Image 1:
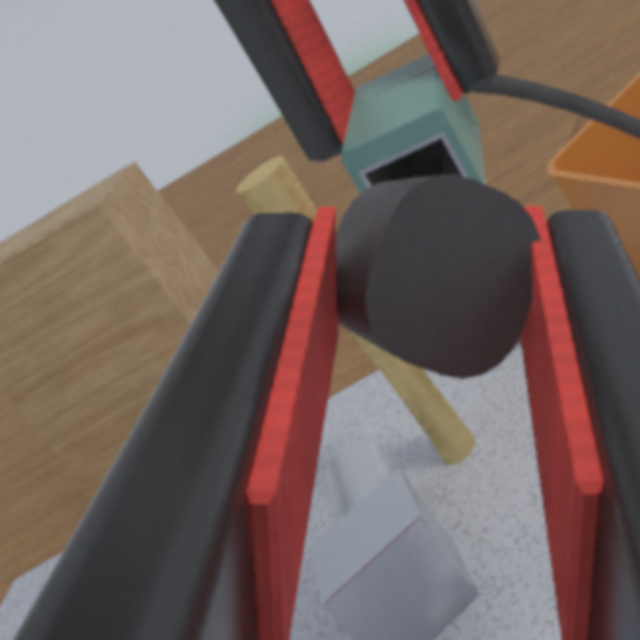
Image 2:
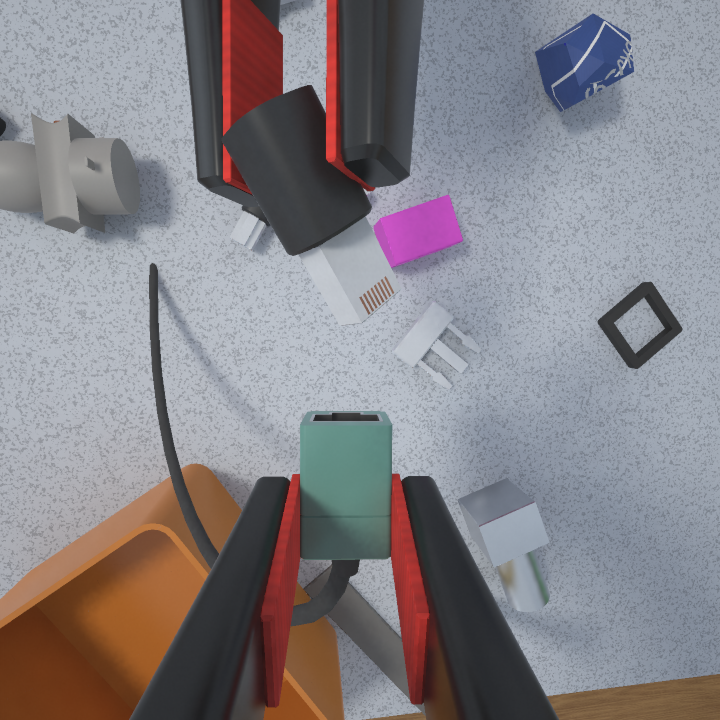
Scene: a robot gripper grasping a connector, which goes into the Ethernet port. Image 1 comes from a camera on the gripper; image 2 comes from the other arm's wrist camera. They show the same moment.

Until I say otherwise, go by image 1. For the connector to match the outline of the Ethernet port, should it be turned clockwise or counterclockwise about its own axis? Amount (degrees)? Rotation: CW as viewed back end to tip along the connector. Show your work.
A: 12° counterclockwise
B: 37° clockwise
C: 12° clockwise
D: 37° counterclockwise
Across its tip, its midline runs from [345, 304] to [382, 208]
Matched to the Ethernet port, that would run from [322, 284] to [404, 228]
So it's rolled about 37° counterclockwise
=> B
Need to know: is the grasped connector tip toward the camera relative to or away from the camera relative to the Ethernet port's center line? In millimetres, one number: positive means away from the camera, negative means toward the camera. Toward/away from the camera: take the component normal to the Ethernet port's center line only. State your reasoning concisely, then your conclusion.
Image 1: tip at [364, 255], Ethernet port at [414, 176]
Image 2: tip at [371, 308], Ethernet port at [346, 417]
Let g be the gap along the axis, d the offset away from image 1's camera, and s the offset to the right in image 1
s ≈ -5.6 mm
In image 1 it looks 9.5 mm out along the axis: 0.48 g + 0.87 d + 0.04 s = 9.5
In image 2 it looks 20.0 mm out along the axis: 0.98 g + 0.15 d + 0.09 s = 20.0
Solving: g = 21.0 mm, d = -0.4 mm
=> -0.4
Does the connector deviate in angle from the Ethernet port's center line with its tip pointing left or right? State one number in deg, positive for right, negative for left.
-14
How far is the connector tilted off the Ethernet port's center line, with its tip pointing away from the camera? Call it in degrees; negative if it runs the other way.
+32
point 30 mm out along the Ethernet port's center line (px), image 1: [408, 310]
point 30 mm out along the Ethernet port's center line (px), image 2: [347, 261]
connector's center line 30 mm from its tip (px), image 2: [284, 147]
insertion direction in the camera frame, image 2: [-0.01, 1.00, 0.04]
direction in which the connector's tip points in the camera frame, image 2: [0.47, 0.81, 0.36]
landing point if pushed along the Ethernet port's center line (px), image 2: [370, 420]
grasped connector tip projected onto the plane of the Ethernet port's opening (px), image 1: [375, 170]
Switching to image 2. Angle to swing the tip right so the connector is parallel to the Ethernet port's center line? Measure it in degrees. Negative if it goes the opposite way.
-28
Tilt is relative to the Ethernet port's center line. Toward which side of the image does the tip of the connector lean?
Right
